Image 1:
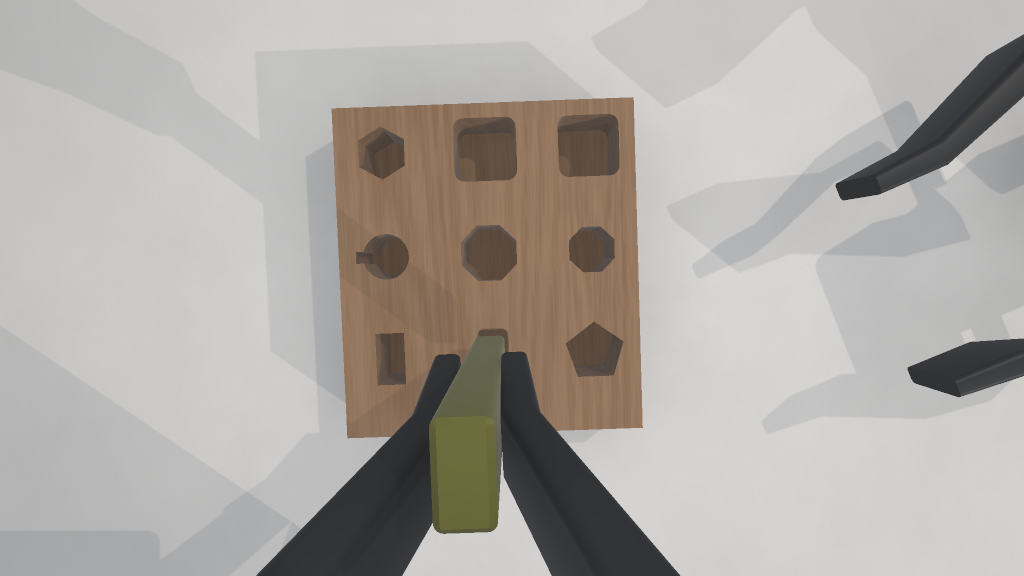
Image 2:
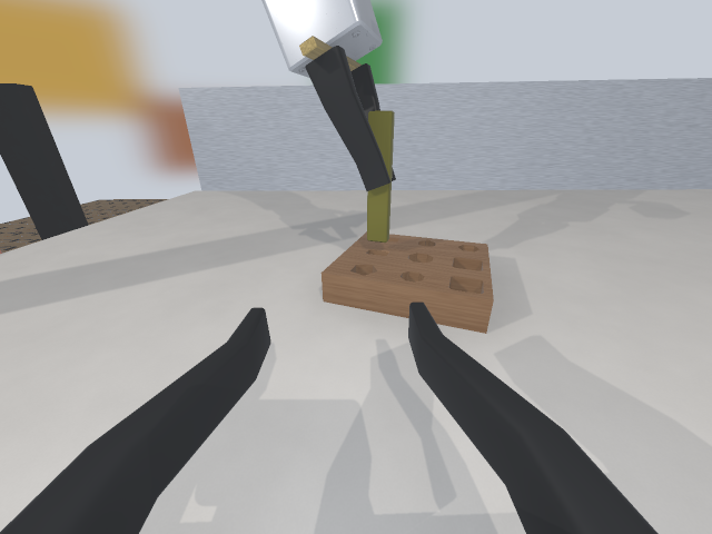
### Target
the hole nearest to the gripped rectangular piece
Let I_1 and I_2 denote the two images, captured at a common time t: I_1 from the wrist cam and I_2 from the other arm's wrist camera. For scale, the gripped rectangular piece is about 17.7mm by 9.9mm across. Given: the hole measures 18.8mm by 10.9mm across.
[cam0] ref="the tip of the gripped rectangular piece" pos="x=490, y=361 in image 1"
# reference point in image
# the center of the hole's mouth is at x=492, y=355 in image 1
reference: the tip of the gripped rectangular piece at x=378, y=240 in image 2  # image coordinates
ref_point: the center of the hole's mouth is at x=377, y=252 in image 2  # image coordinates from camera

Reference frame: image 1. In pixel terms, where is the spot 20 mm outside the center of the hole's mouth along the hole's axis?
x=490, y=365
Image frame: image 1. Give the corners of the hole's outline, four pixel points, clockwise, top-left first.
x=476, y=330, x=506, y=329, x=508, y=380, x=478, y=381
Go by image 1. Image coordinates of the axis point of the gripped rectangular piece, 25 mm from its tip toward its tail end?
x=487, y=376
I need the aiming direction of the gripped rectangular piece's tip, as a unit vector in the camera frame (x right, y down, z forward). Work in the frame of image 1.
[0.00, -0.03, 1.00]
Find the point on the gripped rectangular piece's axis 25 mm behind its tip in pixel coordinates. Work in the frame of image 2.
x=378, y=211
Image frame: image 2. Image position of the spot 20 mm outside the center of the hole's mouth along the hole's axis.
x=378, y=230
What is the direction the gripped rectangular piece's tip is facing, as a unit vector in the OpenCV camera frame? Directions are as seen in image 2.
[0.01, 0.91, 0.42]
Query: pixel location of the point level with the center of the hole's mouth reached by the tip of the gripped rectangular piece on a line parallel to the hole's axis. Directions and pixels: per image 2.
x=377, y=252
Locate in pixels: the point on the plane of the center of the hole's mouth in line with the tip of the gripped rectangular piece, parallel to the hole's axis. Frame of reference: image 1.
x=492, y=356
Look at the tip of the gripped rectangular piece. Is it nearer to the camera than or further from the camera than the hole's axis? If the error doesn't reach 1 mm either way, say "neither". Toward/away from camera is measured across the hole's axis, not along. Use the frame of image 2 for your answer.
neither
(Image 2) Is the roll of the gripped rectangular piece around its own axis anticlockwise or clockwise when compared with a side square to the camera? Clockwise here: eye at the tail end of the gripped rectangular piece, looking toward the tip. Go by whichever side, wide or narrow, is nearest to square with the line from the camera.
clockwise
